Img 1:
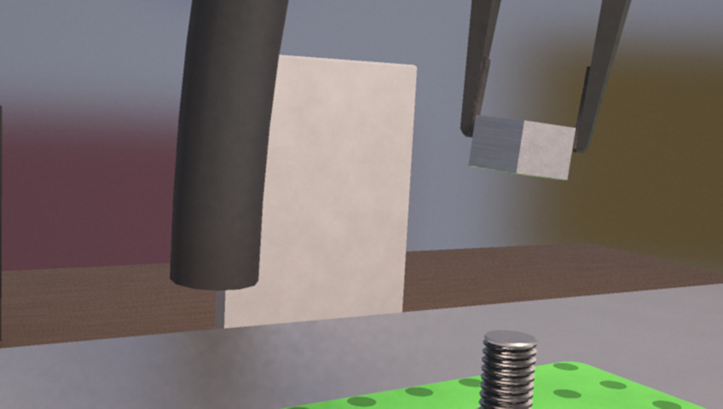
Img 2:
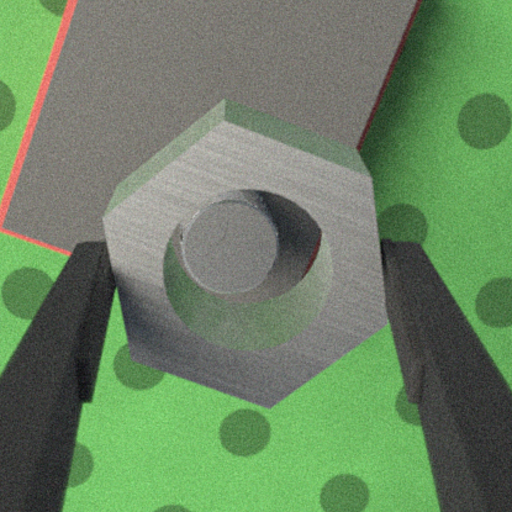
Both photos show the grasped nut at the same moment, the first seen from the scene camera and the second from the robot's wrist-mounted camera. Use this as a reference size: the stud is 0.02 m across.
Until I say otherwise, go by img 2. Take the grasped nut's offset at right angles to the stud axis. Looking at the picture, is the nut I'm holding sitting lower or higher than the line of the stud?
higher

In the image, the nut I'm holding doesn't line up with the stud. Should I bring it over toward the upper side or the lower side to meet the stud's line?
lower

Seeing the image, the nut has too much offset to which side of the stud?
The left

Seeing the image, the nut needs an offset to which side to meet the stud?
The right

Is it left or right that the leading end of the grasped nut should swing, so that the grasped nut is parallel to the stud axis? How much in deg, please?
Left, 4 deg

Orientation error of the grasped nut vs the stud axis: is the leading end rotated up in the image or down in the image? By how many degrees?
Up, 3 deg

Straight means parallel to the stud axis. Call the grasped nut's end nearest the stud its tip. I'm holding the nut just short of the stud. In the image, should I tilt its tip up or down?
Down
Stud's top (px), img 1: (510, 336)
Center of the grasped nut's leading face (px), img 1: (518, 172)
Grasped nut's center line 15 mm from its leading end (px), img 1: (525, 128)
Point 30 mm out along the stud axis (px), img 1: (516, 255)
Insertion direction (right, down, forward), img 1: [-0.05, 0.99, 0.12]
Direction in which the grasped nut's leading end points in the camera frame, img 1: [-0.14, 0.99, 0.09]
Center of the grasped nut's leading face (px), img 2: (246, 232)
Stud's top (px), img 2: (230, 248)
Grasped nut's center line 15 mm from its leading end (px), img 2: (247, 266)
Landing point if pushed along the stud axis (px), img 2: (222, 161)
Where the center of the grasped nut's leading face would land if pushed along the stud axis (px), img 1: (504, 349)

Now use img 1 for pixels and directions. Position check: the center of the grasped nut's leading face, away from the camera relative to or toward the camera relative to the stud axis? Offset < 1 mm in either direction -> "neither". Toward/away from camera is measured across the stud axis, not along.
Toward

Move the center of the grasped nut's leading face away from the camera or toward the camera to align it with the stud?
Away
